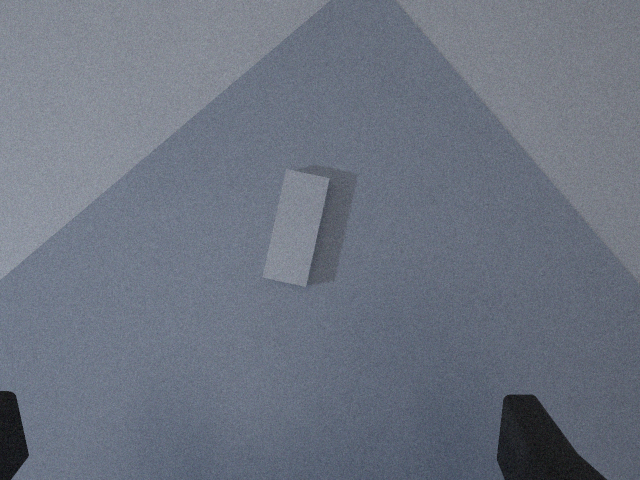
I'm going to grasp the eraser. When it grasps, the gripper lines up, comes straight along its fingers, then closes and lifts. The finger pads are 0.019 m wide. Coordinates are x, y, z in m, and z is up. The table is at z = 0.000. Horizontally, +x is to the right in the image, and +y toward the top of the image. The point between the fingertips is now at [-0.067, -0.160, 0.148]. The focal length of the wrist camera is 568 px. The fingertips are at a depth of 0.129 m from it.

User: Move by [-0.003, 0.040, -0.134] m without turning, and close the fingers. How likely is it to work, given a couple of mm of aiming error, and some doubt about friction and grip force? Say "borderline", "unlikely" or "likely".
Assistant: borderline

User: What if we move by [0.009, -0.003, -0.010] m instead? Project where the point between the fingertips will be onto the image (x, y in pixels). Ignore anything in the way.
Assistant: [299, 429]

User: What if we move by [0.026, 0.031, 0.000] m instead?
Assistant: [374, 293]

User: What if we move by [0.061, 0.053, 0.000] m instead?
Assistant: [525, 195]
